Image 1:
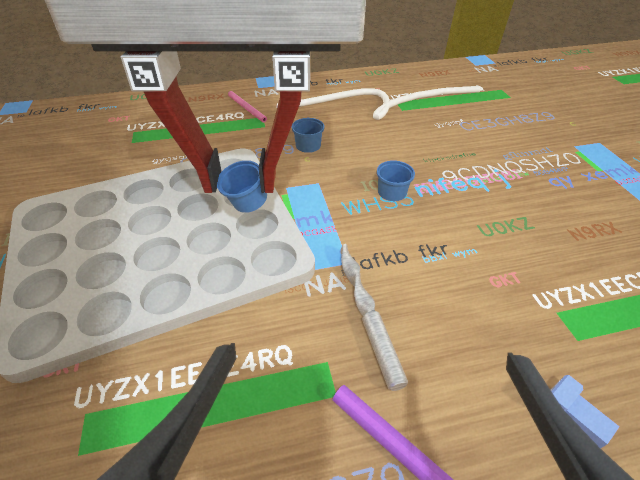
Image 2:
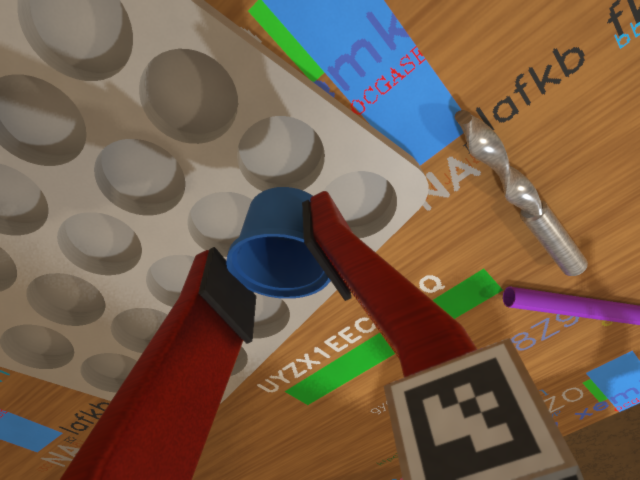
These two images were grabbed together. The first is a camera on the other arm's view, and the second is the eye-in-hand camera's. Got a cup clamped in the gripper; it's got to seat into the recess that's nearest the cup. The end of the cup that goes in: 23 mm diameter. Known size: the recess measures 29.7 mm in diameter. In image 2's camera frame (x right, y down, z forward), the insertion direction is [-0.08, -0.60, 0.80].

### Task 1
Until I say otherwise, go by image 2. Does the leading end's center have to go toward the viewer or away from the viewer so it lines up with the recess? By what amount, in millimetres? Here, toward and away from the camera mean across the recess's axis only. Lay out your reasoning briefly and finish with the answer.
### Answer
Image 2: leading end at (287, 215), recess at (281, 157)
Image 1: leading end at (250, 198), recess at (257, 223)
Let g be the gap along the axis, d the offset away from image 2's camera, and s the offset to the right in image 2
s ≈ 1.4 mm
In image 2 it looks 16.8 mm out along the axis: 0.45 g + 0.89 d - 0.01 s = 16.8
In image 1 it looks 16.5 mm out along the axis: 0.72 g - 0.53 d - 0.46 s = 16.5
Solving: g = 27.5 mm, d = 5.0 mm
Answer: toward, 5.0 mm
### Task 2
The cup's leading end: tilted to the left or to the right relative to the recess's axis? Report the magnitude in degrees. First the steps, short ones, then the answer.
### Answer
Leading end at (287, 215)
10 mm back along its center line: (284, 240)
If it were straight, that would be at (288, 235)
The difference has a component of 4.5 px to the left
At about 3.55 px/mm, that's 4.5 / 3.55 = 1.3 mm
Its rear end leans asin(1.3 / 10) = 7° that way, so its leading end points to the right
Answer: right, 7°
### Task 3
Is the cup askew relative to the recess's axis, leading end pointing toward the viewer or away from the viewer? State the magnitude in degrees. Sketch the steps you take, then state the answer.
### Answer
If it were straight, the cup would be seen about 34° from end-on
It's seen about 47° from end-on
Its rear end leans 47 - 34 = 13° away from the viewer, so its leading end points toward the viewer
Answer: toward, 13°
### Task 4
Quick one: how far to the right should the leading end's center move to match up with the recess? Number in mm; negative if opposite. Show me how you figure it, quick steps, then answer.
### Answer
Leading end at (287, 215), recess at (281, 157)
Gap along the axis ≈ 27.6 mm
Pushed straight in, it lands at (285, 171)
Its miss has a component of 4.1 px to the right
Scale that way ≈ 2.93 px/mm
Offset = 4.1 / 2.93 = 1.4 mm
Answer: -1.4
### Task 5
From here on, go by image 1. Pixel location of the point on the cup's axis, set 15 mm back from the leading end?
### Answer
(241, 182)
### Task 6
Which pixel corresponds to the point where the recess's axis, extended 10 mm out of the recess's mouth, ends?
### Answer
(255, 213)
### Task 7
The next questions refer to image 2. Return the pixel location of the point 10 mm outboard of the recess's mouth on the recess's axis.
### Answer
(281, 172)
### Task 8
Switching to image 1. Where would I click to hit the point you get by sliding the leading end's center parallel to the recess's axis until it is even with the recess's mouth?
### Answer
(254, 228)
